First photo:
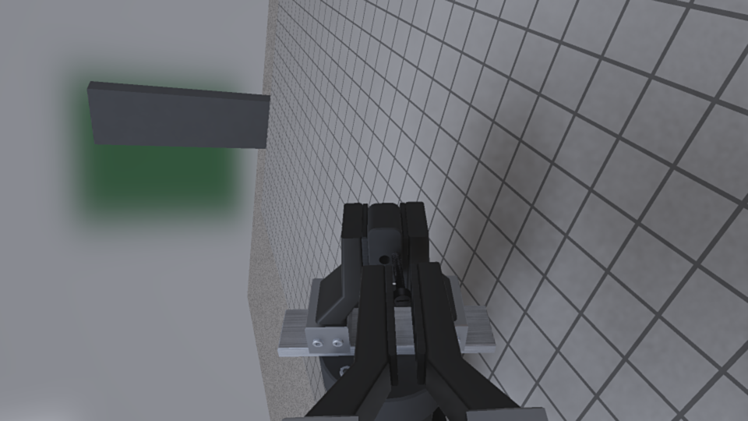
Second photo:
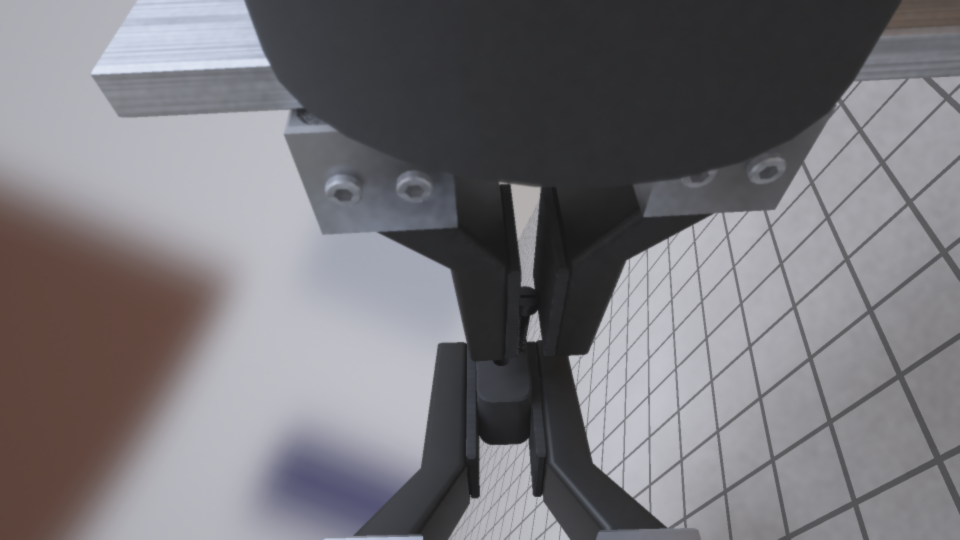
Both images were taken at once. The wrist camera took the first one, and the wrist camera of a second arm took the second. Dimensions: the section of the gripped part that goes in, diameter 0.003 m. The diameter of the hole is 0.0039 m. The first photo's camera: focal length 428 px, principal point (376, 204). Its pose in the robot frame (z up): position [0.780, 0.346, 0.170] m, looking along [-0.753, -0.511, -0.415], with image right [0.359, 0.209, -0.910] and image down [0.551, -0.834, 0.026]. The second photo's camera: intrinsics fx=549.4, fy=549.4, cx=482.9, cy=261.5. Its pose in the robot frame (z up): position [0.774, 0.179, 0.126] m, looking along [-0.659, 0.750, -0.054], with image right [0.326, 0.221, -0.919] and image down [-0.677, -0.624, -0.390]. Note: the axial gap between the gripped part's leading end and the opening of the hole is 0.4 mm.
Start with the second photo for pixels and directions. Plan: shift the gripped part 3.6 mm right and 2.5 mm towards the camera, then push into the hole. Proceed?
Not yet. That move goes the wrong way. Tilt the gripped part's back end 4.3° left and 8.8° away from the camera, pivoting on its leading end. Move the gripped part 3.6 mm left and 2.5 mm towards the camera. Then guide it straight in.
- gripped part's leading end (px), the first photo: (395, 254)
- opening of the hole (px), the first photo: (384, 259)
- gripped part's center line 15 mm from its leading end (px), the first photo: (401, 290)
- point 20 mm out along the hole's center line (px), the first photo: (386, 302)
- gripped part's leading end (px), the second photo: (517, 349)
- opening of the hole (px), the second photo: (501, 359)
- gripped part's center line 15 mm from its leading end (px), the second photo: (524, 308)
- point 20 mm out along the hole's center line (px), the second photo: (500, 291)
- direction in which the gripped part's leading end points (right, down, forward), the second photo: [-0.04, 0.67, 0.75]
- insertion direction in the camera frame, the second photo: [0.03, 0.77, 0.63]
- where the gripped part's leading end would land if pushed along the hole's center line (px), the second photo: (517, 350)
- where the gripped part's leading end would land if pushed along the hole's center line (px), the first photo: (395, 254)
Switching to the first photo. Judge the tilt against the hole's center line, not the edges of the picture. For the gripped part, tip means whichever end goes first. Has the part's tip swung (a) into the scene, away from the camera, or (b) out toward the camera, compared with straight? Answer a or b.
b
